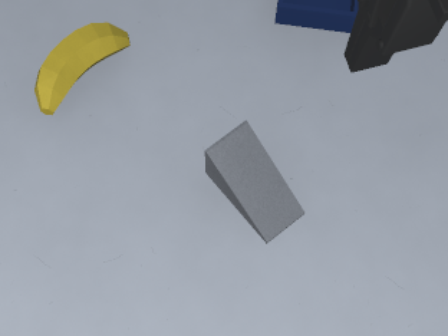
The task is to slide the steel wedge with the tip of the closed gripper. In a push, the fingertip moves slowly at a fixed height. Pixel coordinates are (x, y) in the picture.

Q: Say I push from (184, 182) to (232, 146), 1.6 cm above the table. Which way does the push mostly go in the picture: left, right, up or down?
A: right

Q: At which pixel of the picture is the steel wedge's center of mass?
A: (247, 176)

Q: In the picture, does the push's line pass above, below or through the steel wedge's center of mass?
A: Above it

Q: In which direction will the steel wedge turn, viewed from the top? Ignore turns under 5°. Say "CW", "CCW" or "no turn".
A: CW
